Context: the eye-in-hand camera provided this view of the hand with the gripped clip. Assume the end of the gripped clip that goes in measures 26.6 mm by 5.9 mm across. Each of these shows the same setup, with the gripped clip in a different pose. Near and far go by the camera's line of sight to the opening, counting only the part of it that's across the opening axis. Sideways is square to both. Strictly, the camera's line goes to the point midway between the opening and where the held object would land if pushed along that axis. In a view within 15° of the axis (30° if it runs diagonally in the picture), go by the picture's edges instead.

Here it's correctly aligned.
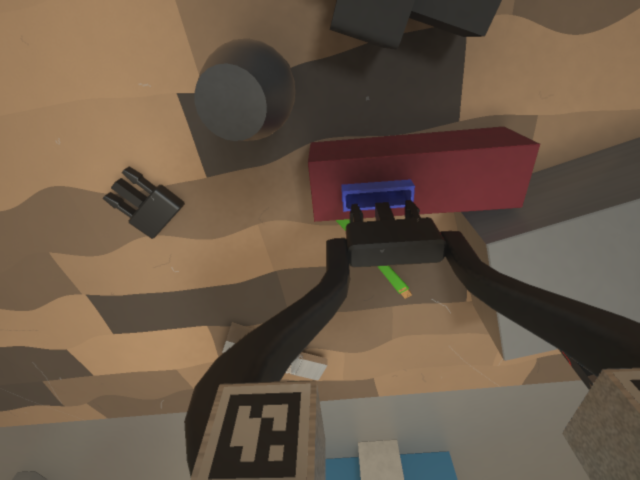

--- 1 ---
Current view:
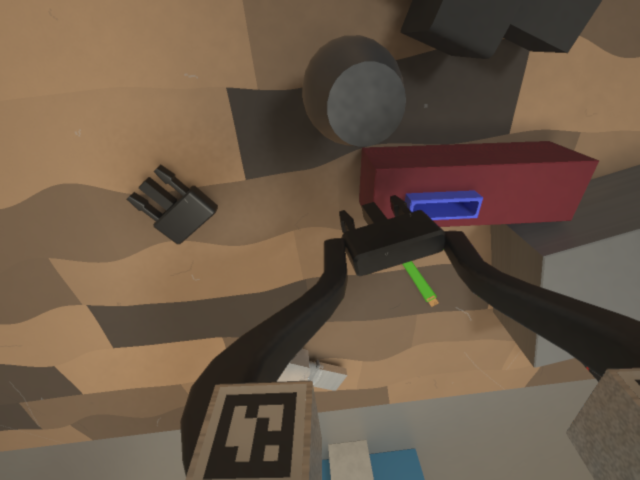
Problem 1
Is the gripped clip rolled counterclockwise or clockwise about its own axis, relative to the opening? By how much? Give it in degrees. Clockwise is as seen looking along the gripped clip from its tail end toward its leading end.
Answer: counterclockwise, 12°
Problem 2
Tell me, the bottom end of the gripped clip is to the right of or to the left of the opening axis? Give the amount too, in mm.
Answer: left, 25.0 mm
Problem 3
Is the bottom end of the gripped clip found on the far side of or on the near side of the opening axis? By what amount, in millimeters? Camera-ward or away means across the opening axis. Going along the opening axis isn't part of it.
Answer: near side, 21.6 mm
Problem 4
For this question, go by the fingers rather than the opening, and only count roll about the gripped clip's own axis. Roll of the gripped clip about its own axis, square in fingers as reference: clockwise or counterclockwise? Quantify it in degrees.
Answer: counterclockwise, 8°

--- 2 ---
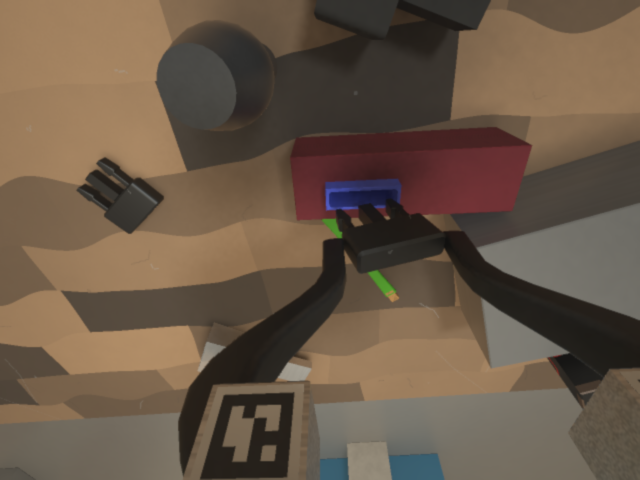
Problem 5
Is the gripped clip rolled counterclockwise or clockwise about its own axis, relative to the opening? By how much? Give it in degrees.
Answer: counterclockwise, 2°
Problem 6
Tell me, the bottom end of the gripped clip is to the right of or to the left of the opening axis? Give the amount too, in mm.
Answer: left, 0.7 mm
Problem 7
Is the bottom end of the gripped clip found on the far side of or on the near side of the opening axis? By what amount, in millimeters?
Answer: far side, 3.3 mm
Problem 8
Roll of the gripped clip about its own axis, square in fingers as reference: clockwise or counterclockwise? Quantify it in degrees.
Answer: 0°

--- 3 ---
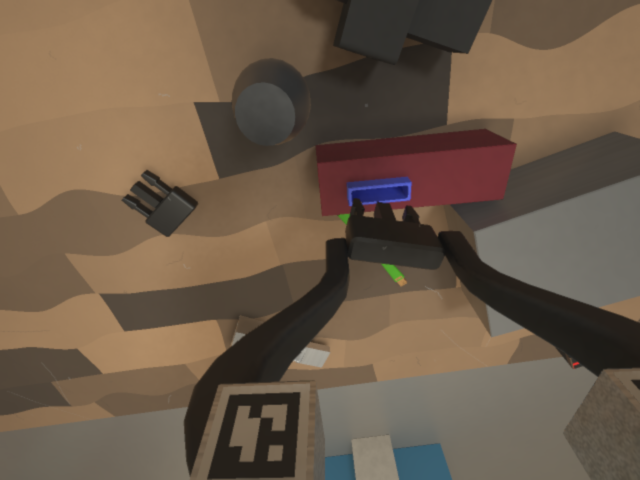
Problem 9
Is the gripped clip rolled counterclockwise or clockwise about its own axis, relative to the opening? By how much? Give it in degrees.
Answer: clockwise, 13°
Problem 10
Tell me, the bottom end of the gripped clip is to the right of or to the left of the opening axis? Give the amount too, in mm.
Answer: left, 1.9 mm
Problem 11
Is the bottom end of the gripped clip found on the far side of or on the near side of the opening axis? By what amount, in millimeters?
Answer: near side, 7.5 mm
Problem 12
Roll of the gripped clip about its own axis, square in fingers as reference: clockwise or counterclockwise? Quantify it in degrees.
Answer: clockwise, 13°

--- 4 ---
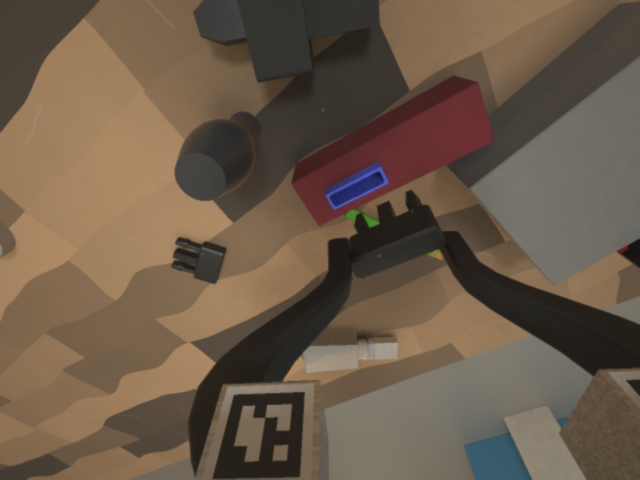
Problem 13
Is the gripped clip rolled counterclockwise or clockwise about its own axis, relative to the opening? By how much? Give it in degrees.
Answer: counterclockwise, 1°
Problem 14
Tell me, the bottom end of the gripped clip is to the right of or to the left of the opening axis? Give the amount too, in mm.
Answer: right, 9.9 mm
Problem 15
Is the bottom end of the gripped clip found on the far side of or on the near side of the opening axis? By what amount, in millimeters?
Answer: near side, 1.6 mm
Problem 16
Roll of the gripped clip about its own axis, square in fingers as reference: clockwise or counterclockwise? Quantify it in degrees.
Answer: counterclockwise, 25°
